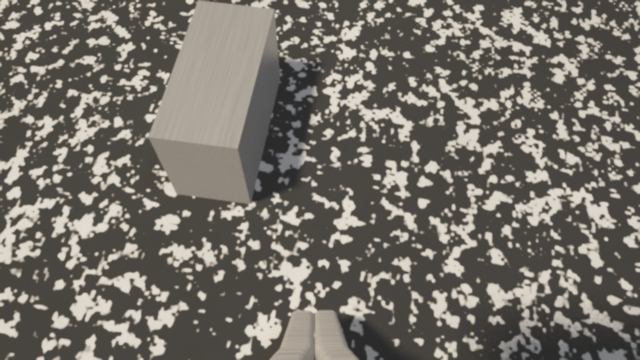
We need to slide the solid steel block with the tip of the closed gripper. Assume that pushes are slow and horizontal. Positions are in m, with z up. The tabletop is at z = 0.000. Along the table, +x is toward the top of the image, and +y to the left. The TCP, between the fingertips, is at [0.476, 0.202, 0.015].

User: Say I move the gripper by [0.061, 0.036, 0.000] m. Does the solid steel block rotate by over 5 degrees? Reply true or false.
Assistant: true
